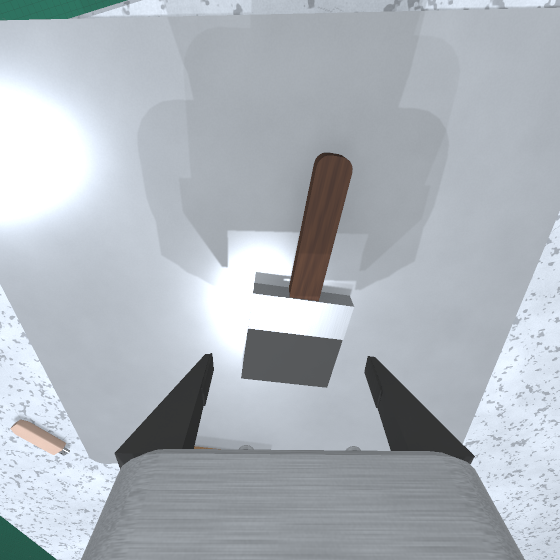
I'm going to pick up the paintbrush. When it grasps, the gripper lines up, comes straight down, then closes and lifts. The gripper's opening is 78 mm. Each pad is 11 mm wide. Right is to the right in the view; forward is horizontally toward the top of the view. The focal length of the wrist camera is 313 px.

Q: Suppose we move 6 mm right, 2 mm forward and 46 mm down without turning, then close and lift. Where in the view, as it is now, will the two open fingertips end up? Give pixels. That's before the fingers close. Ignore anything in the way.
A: [235, 308] and [357, 310]

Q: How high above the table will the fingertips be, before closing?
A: 6 mm

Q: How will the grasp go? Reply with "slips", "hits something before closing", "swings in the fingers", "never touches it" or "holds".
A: holds
